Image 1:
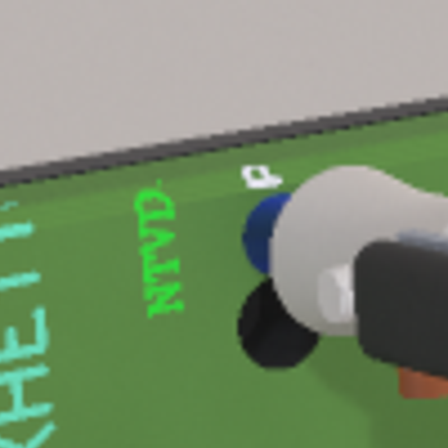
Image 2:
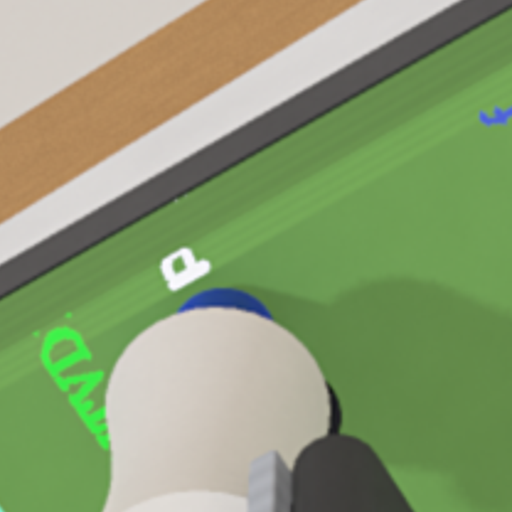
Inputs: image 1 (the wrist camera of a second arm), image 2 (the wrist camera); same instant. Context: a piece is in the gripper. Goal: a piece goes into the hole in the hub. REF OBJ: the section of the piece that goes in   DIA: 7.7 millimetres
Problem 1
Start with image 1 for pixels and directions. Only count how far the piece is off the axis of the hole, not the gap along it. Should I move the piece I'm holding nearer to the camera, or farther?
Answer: I should move it farther.
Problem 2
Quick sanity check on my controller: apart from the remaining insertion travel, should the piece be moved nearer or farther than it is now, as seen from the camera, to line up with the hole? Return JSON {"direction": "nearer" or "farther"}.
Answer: {"direction": "farther"}
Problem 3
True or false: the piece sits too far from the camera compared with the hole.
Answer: False
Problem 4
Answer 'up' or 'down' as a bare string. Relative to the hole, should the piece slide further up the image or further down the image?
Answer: down
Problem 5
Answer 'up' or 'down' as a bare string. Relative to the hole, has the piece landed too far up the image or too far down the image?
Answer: up
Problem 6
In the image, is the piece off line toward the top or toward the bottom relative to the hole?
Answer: Toward the top
